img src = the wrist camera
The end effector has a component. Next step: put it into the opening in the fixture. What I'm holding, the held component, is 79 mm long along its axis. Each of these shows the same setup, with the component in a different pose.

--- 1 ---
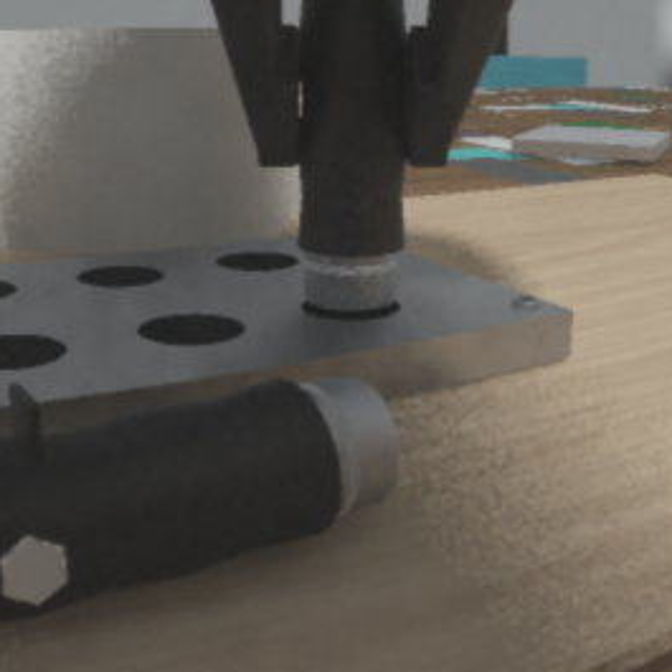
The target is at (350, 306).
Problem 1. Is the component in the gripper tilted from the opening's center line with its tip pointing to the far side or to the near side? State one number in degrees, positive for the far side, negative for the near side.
0
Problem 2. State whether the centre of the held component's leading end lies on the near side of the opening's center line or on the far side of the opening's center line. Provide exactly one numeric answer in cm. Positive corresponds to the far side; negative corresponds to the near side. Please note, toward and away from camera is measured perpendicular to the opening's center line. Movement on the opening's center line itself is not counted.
0.00
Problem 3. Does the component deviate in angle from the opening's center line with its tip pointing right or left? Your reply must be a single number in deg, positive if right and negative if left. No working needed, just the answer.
0
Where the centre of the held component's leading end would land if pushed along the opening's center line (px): (350, 306)

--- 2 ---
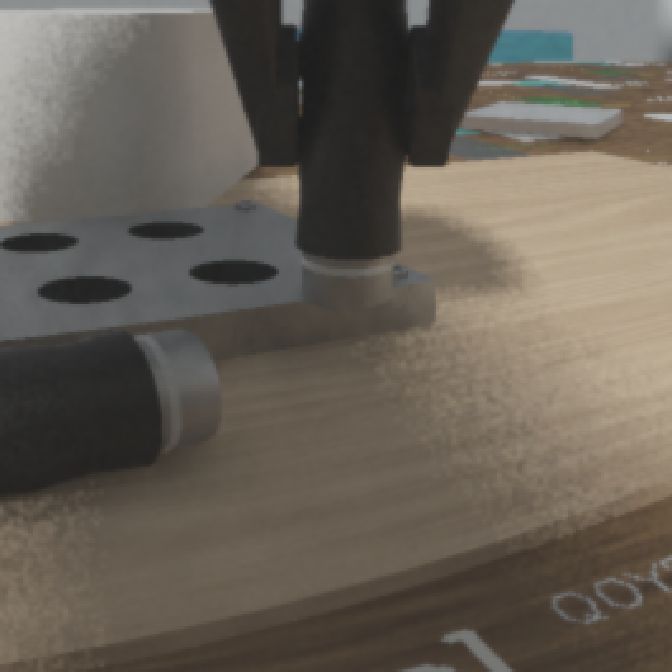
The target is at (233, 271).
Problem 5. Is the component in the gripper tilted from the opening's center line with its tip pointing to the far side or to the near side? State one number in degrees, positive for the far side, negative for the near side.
+2
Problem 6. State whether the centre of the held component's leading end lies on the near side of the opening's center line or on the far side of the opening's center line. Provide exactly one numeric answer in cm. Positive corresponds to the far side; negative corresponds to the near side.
-1.59
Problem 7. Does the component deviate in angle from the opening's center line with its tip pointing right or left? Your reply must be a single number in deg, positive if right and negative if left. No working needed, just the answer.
-1
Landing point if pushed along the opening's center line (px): (346, 298)

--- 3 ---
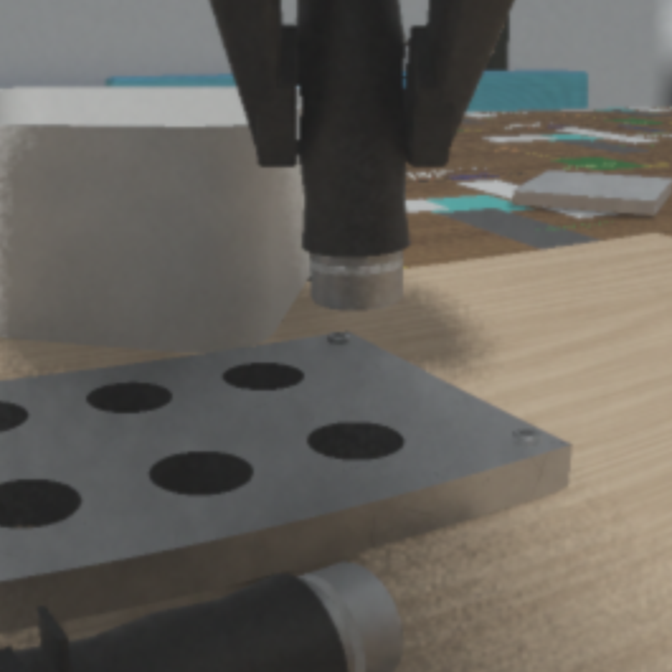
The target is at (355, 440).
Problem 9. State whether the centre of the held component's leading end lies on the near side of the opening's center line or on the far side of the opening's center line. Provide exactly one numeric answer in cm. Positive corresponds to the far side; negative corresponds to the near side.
+0.21
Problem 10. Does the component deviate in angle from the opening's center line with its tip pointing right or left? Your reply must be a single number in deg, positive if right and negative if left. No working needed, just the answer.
+2
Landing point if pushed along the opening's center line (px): (355, 435)
